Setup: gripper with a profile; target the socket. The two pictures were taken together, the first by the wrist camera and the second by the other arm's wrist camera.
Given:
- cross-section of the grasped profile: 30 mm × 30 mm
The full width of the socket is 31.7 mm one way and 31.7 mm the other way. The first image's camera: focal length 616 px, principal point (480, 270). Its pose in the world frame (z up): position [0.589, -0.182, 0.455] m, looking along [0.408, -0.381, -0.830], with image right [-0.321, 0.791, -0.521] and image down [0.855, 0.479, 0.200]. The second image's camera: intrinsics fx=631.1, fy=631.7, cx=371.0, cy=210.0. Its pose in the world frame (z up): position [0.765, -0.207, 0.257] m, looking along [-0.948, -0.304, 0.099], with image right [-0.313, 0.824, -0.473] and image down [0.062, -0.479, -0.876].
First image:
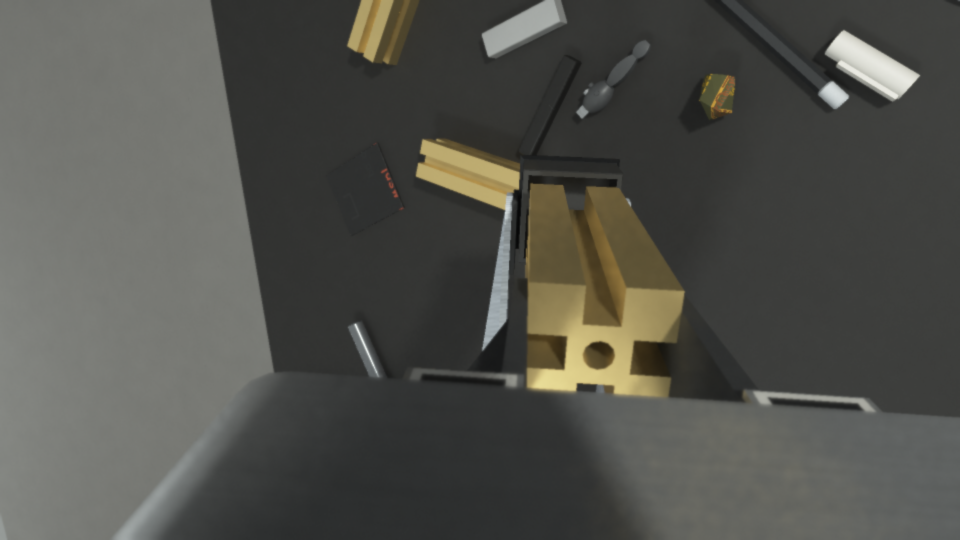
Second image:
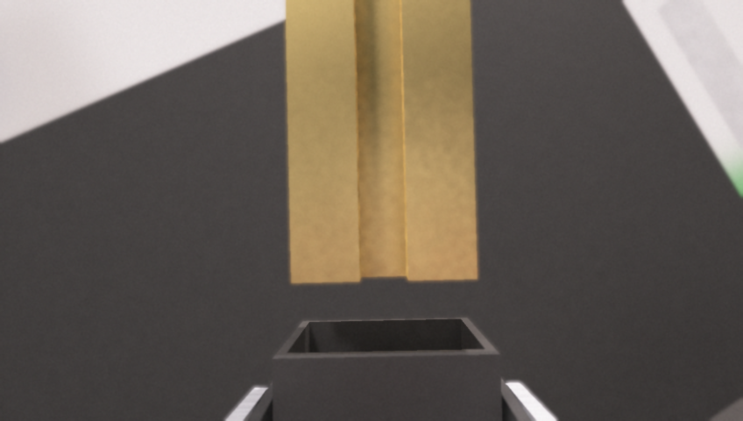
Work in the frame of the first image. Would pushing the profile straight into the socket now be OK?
Yes. It's lined up and straight, so slide it straight in.
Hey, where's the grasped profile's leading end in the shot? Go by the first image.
(571, 228)
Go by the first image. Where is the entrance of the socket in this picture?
(569, 219)
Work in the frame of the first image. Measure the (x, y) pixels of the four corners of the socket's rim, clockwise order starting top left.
(528, 175), (617, 179), (608, 263), (523, 258)
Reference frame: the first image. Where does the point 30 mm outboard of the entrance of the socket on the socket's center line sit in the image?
(574, 243)
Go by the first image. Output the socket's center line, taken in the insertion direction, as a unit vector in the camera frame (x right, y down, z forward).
[0.08, -0.33, 0.94]
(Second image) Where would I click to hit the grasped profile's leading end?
(383, 273)
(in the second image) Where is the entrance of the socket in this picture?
(385, 333)
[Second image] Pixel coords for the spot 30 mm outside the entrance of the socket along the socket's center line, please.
(381, 170)
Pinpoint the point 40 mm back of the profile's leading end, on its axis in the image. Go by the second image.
(378, 57)
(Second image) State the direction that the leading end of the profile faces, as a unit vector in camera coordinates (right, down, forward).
[0.02, 1.00, -0.02]
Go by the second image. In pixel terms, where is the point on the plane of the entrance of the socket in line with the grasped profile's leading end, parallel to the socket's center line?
(385, 333)
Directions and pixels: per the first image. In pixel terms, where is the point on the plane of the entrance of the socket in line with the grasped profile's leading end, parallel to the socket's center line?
(569, 219)
